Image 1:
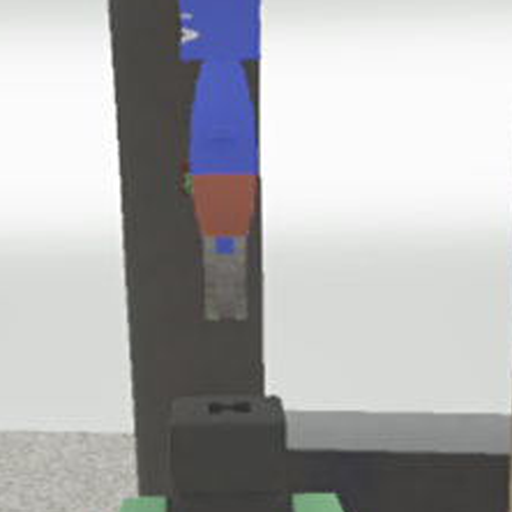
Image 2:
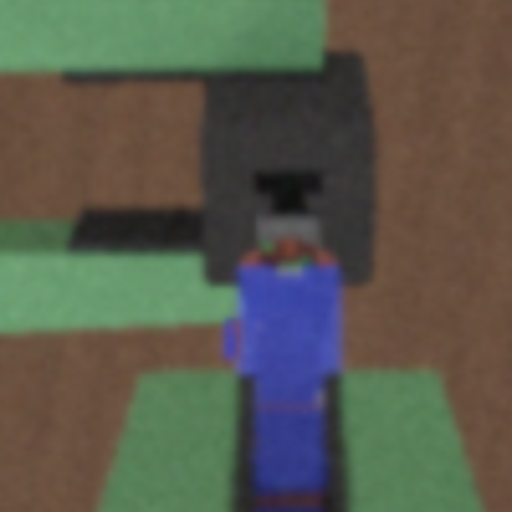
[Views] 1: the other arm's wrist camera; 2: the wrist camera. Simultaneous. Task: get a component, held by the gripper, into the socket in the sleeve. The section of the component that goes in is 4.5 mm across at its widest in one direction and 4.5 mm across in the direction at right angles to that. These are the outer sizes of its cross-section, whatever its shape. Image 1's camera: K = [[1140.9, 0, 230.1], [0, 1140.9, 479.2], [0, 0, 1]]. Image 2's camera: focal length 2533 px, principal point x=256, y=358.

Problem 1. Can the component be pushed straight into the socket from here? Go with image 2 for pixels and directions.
Yes. It's lined up and straight, so push it straight in.
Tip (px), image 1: x=226, y=316
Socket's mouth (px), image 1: x=227, y=407
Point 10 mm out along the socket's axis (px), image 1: x=226, y=322
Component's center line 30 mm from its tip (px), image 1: x=220, y=33
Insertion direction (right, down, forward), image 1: [0.02, 0.95, 0.30]
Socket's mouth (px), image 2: x=288, y=204
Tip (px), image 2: x=288, y=246
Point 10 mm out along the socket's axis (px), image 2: x=288, y=243
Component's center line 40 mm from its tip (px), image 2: x=289, y=453
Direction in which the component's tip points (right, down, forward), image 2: [0.01, -0.33, 0.94]
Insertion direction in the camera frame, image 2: [0.01, -0.33, 0.94]
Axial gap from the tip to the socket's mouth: 11 mm
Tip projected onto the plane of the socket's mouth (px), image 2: x=288, y=204
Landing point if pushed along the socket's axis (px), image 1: x=227, y=407
